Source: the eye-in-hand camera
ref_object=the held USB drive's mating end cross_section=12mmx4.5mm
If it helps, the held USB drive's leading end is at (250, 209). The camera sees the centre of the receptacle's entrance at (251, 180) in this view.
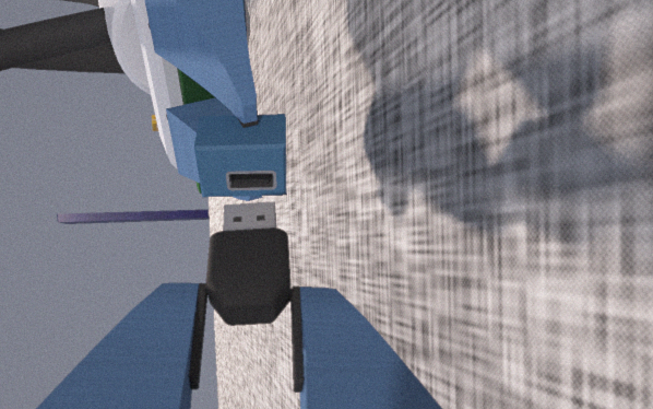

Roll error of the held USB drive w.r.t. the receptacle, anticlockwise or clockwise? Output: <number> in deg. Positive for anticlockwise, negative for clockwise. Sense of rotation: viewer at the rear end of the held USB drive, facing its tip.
2

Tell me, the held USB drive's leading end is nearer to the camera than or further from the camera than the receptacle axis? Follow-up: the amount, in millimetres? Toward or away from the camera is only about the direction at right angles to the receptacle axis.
Nearer, 11 mm

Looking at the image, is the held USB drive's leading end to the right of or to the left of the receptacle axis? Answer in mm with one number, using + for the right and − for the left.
0

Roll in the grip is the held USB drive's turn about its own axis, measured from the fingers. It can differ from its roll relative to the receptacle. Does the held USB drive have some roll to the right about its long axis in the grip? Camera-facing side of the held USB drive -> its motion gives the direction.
No
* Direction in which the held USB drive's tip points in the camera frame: [-0.01, -0.74, 0.68]

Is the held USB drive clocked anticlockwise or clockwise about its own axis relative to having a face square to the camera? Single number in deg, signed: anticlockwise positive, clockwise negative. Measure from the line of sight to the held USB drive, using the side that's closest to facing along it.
6
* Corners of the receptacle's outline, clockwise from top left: (228, 173), (273, 172), (273, 187), (230, 188)
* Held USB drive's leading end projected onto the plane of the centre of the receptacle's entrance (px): (253, 147)
